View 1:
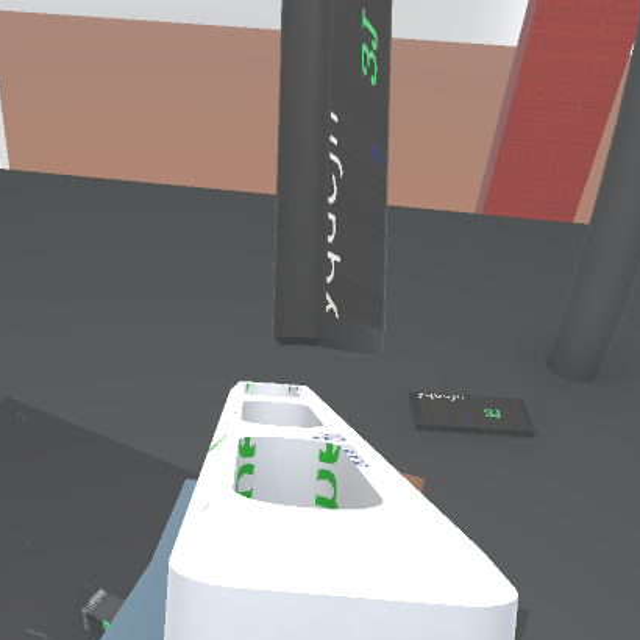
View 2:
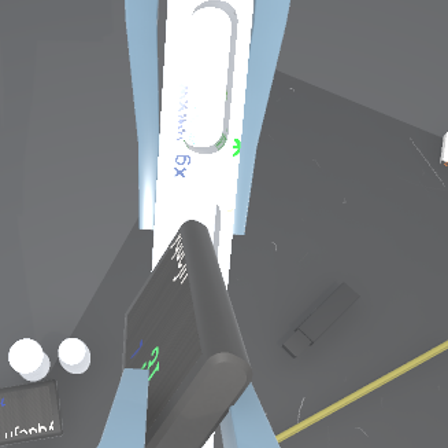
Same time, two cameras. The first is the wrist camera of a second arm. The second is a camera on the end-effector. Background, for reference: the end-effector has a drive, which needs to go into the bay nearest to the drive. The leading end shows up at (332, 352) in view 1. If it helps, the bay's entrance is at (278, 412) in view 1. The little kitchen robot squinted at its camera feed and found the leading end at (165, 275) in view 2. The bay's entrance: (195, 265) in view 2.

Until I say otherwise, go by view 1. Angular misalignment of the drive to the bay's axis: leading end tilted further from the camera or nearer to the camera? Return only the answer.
Nearer
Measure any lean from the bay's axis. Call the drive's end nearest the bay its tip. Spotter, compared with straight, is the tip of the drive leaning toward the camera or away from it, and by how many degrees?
Toward the camera, 4°
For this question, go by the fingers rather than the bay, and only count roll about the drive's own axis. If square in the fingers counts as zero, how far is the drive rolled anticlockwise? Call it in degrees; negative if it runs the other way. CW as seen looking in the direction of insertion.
-28
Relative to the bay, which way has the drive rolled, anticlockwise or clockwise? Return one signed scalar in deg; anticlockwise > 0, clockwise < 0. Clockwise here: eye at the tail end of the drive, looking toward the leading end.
-27
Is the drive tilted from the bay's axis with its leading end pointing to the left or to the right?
Right
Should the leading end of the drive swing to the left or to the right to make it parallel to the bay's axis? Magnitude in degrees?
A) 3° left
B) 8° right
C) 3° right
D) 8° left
A
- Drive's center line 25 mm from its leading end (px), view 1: (336, 208)
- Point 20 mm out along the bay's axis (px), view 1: (286, 297)
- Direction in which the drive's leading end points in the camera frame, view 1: [-0.03, 1.00, -0.02]
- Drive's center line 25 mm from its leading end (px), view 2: (169, 311)
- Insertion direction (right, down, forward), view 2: [0.12, -0.26, 0.96]
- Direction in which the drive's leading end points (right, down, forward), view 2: [0.08, -0.33, 0.94]
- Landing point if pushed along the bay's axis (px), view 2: (165, 264)
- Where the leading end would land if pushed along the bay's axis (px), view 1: (328, 415)
